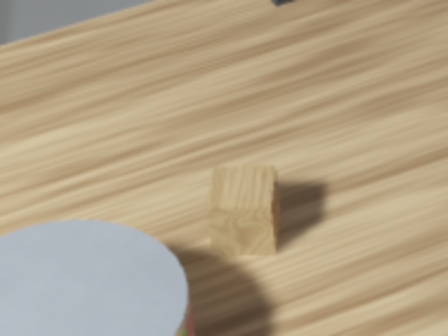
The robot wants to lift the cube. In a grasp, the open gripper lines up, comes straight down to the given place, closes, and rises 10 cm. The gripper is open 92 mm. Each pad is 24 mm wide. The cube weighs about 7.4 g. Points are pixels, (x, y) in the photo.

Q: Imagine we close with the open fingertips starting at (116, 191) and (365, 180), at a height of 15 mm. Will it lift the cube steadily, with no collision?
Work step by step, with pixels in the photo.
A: Way in: clear.
The fingers overlap it by 8 mm from their tips.
Width at the pads: 22 mm
Once gripped, the pads press on it head-on.
Weight: about 7.4 g
Center of mass: (244, 210), 7 mm horizontally from the middle of where it's gripped
The pads can hold that.
Answer: Yes
